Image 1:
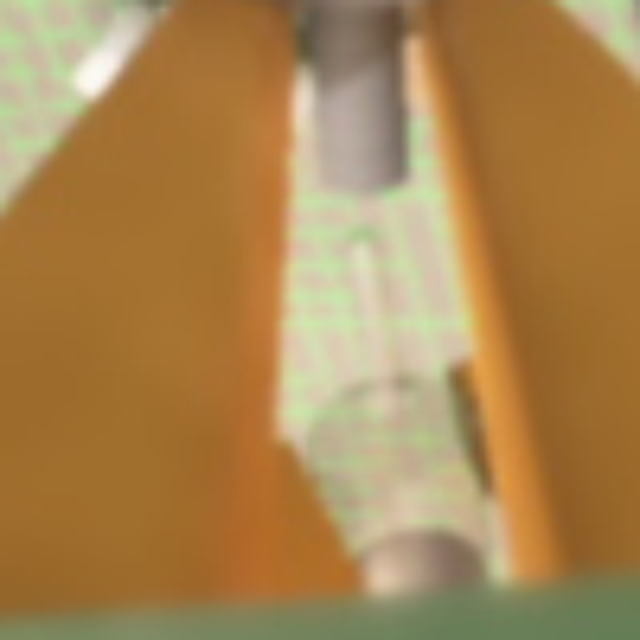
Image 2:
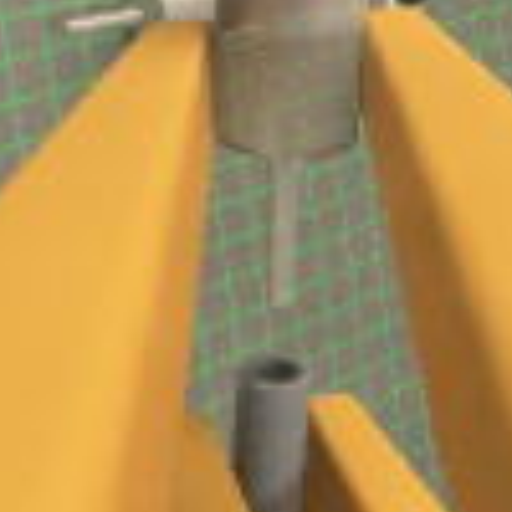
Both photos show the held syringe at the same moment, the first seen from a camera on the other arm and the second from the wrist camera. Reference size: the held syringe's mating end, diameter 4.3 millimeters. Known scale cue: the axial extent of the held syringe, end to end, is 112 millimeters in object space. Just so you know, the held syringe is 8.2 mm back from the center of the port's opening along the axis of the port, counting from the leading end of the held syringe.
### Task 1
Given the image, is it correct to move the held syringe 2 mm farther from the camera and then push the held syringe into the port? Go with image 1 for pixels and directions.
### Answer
Not yet. That move goes the wrong way. Swing the held syringe's back end 4 degrees left and 5 degrees farther from the camera, pivoting on its tip. Move the held syringe 2 mm closer to the camera. Then guide it straight in.
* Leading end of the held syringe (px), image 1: (363, 235)
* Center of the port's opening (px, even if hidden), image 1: (365, 174)
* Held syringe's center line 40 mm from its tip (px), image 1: (410, 564)
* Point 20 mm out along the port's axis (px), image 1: (375, 341)
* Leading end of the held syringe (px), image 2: (279, 300)
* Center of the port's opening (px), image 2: (274, 369)
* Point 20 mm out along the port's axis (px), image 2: (286, 214)
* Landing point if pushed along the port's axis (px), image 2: (274, 363)
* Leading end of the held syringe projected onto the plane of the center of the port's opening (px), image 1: (359, 165)

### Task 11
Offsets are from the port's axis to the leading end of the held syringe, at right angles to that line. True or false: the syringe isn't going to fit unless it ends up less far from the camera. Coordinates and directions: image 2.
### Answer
True

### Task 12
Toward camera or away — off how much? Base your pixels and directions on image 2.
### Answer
2 mm away from the camera.
